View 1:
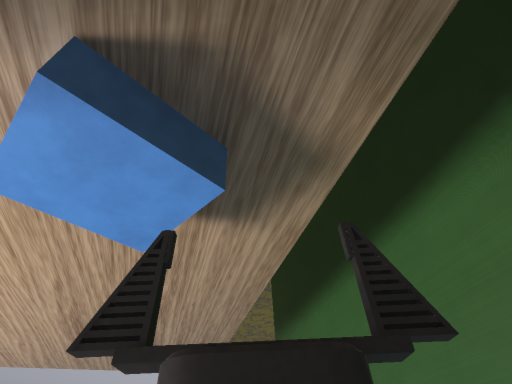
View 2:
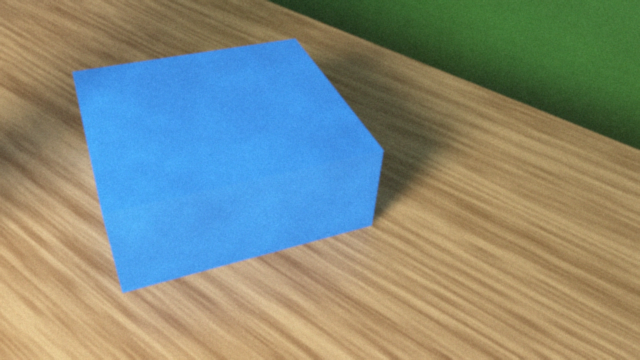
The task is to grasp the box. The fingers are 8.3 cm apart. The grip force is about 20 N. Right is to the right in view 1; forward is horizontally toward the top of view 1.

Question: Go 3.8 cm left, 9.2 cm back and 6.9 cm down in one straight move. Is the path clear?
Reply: Yes
